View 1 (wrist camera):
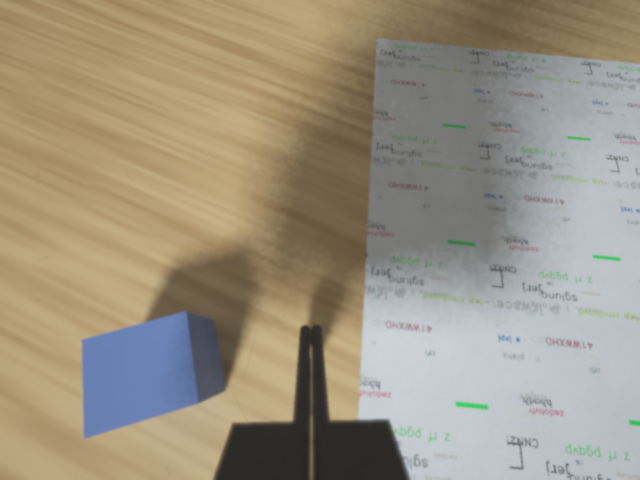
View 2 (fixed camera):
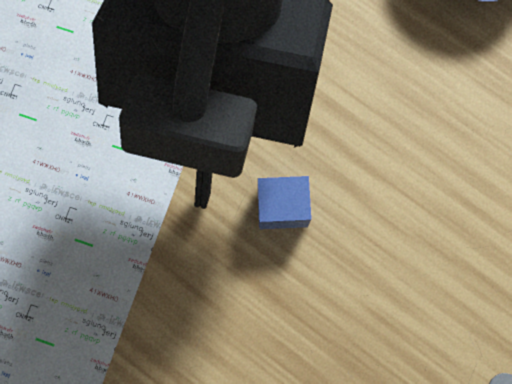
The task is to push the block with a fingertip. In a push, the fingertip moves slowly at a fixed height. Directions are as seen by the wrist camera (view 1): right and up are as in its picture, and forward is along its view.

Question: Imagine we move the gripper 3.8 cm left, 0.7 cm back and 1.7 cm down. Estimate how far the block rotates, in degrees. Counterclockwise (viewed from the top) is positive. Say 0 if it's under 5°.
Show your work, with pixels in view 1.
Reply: The push goes from (310, 342) to (194, 400).
In view 1, it goes mostly left.
The center of mass is at (161, 368). Projected to the push's height, it's at (171, 367).
The push's line passes below the center of mass.
Pushing left, below the center of mass, turns it clockwise.
Answer: -29
